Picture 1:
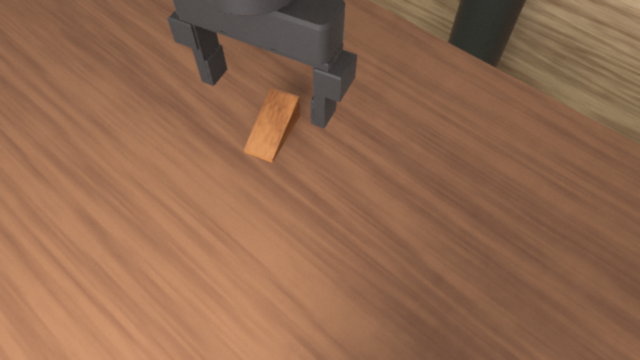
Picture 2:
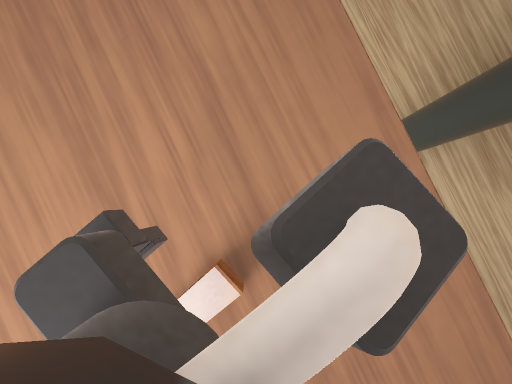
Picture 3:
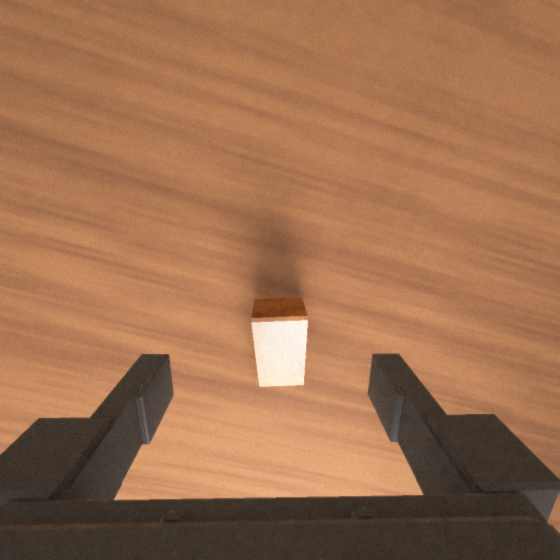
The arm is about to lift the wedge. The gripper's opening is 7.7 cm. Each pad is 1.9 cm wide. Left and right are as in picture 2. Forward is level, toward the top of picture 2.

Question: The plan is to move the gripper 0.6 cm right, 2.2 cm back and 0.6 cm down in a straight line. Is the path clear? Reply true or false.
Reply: true
